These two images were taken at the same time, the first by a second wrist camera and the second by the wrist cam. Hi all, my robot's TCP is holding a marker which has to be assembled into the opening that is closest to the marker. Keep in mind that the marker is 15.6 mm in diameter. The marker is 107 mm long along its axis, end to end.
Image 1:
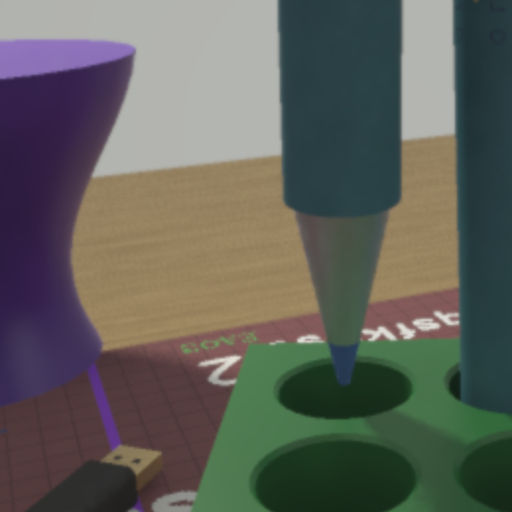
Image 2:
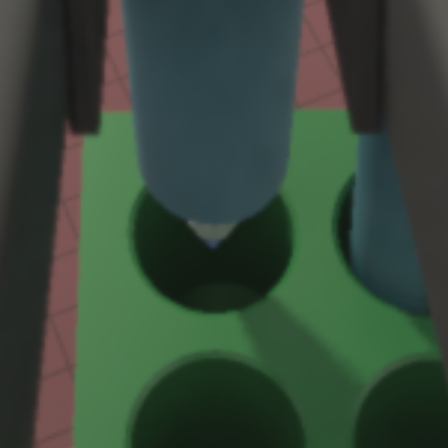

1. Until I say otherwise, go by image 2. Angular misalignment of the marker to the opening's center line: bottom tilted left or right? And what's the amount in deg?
left, 1.8 degrees
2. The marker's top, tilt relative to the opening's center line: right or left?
right
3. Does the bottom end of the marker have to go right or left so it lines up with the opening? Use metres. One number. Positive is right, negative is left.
0.0002
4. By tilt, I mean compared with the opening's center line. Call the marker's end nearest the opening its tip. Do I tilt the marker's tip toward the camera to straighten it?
Yes.
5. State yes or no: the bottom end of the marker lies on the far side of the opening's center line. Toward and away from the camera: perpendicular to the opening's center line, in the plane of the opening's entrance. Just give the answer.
no
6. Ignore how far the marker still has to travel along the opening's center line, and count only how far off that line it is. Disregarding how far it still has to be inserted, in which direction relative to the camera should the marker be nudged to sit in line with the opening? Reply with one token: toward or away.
away
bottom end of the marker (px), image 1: (344, 382)
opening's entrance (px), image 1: (345, 385)
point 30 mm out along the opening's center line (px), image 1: (336, 178)
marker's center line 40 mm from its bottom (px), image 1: (341, 102)
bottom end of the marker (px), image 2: (212, 240)
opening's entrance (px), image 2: (213, 231)
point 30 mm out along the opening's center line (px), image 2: (201, 112)
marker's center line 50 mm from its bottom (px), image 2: (212, 53)
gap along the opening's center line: 0.0012 m
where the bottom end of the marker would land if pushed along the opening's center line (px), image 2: (212, 244)
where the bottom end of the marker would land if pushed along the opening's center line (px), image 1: (344, 390)
